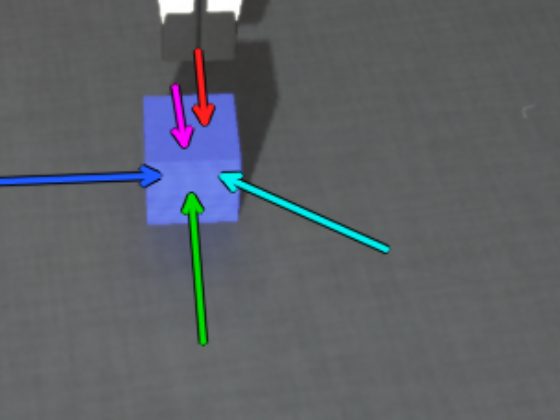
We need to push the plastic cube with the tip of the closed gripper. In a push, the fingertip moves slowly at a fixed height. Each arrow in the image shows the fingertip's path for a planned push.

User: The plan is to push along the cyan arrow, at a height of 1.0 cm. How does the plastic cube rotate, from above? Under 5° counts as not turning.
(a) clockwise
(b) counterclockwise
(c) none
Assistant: a
